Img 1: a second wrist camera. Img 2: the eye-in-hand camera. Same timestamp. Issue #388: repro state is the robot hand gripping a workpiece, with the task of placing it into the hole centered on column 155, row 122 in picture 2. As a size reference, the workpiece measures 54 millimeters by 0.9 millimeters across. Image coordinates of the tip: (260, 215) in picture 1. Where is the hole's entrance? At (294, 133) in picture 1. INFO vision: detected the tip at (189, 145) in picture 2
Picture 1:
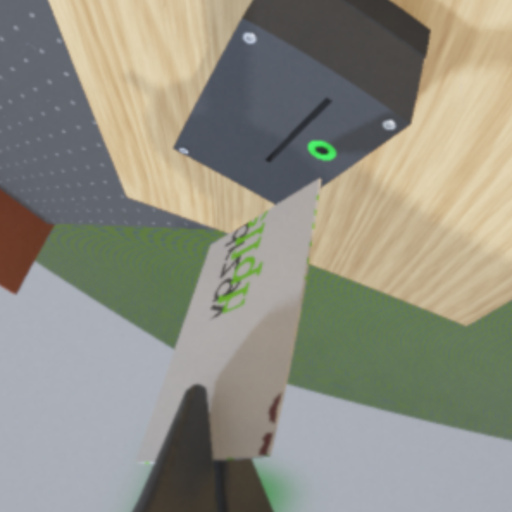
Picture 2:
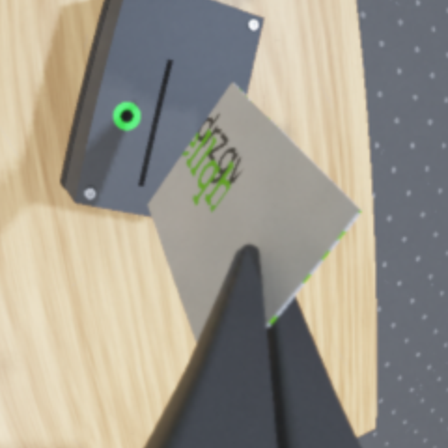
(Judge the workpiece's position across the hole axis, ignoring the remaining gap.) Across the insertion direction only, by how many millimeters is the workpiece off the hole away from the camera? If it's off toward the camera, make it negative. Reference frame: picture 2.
+1.5 mm
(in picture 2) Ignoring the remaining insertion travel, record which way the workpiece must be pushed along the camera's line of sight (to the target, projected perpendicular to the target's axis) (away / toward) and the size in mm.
Toward, 1.5 mm
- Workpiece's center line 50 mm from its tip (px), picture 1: (226, 340)
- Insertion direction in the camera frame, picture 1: [0.40, -0.87, 0.28]
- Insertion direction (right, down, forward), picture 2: [-0.43, -0.05, 0.90]
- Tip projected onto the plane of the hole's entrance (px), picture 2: (155, 136)
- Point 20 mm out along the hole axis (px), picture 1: (278, 173)
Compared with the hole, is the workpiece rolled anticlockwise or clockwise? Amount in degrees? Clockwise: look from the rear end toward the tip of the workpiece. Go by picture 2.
Clockwise, 15°
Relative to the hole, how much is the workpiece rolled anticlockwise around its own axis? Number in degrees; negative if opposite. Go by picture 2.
-15
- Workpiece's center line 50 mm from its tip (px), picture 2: (232, 221)
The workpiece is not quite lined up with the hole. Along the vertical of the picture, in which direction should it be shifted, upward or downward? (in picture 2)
Upward
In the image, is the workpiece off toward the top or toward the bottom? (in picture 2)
Bottom
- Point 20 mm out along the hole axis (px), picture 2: (169, 125)
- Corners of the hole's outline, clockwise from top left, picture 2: (167, 58), (173, 60), (143, 187), (138, 185)
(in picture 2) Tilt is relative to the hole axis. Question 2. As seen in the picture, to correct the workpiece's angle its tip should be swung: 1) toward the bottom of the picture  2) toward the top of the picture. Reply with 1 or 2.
1
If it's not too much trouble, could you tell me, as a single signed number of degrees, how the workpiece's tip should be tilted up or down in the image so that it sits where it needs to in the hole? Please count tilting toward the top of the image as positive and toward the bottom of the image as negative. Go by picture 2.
-19°
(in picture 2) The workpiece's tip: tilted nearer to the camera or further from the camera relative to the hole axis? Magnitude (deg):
Further, 1°
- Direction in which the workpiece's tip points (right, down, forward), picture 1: [0.28, -0.76, 0.58]
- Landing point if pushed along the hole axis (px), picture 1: (297, 125)
